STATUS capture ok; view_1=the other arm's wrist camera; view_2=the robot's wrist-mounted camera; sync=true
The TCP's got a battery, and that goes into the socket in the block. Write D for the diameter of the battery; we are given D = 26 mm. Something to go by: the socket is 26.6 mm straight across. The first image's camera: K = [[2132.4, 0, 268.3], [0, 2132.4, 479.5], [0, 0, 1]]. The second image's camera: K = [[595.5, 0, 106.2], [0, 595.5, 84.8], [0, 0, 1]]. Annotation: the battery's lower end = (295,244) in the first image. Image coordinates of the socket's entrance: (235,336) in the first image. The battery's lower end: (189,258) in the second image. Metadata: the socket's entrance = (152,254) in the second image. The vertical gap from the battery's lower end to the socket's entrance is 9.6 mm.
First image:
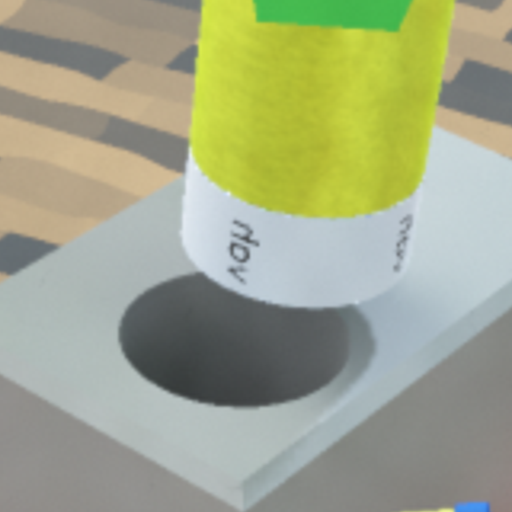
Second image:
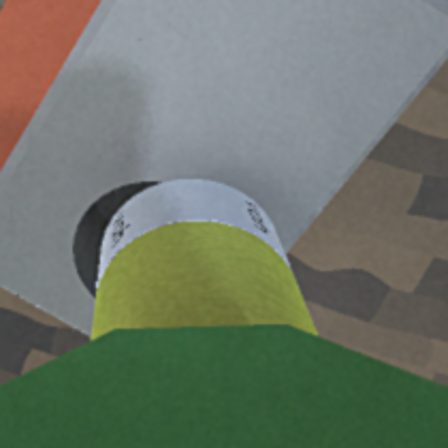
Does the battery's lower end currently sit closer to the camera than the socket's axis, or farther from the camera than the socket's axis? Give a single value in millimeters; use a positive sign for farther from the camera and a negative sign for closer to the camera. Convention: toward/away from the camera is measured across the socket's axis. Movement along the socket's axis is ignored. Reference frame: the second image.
-6

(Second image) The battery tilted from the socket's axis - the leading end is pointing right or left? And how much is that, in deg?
Left, 2°

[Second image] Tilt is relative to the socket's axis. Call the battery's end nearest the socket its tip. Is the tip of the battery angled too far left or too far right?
Too far left
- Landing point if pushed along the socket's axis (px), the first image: (289,313)
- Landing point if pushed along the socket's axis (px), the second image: (187,224)
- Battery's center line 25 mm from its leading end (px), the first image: (322,46)
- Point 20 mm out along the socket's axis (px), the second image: (148,339)
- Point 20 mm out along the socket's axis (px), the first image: (245,185)

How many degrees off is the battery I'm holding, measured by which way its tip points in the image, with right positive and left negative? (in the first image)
-2°
